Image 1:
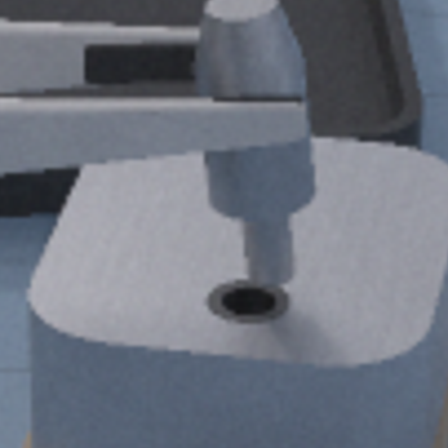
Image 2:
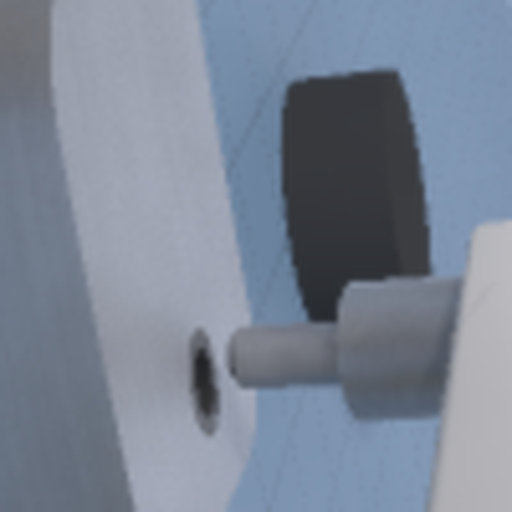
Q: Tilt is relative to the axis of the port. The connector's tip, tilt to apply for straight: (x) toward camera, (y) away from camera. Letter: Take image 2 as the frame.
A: x
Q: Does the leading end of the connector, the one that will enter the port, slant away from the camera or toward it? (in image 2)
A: away
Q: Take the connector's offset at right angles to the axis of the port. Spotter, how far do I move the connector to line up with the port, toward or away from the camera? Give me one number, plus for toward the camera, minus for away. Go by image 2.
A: +1.9 mm
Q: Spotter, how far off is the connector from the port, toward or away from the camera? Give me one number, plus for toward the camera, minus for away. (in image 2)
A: -1.9 mm
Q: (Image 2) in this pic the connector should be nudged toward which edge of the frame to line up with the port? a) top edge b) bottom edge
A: b
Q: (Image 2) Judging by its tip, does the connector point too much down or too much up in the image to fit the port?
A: up
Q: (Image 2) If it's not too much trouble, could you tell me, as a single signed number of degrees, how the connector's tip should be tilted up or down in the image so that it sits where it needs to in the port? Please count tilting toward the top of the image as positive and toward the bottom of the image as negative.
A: -2°
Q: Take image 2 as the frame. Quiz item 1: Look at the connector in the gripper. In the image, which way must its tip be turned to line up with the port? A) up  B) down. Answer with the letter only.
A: B
